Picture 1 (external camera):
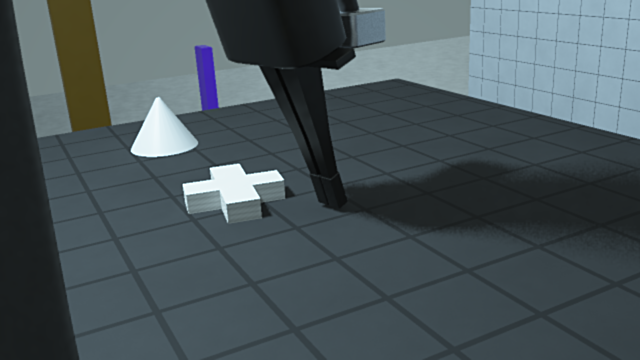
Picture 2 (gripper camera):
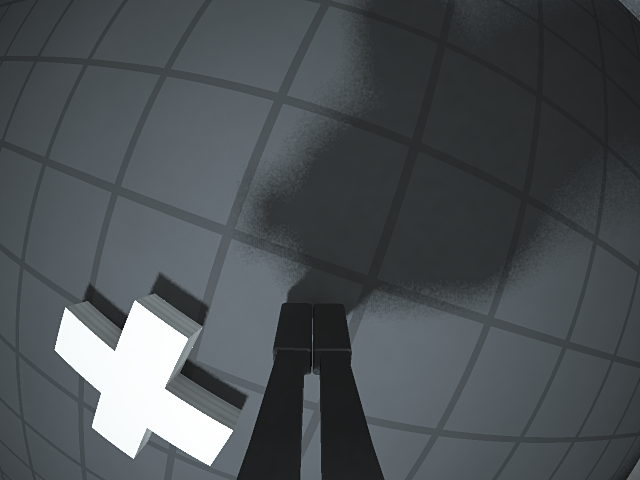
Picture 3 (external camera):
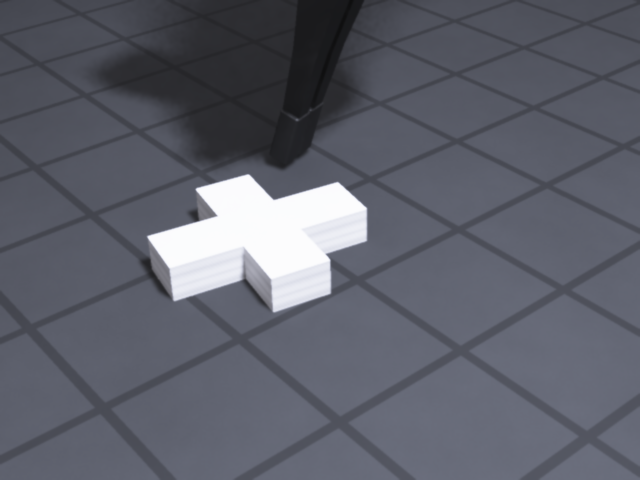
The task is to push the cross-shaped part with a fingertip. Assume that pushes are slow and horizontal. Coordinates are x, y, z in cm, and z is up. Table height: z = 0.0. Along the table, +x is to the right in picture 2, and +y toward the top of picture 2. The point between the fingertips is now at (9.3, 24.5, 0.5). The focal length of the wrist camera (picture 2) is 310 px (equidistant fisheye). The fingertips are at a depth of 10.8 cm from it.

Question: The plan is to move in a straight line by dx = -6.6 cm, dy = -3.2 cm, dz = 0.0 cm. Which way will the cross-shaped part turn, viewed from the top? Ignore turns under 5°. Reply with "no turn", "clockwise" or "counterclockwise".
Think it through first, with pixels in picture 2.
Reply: The push goes from (312, 315) to (154, 381).
In picture 2, it goes mostly left.
The center of mass is at (139, 383).
The push's line passes through the center of mass.
Pushing left, through the center of mass, slides it with almost no turn.
Answer: no turn
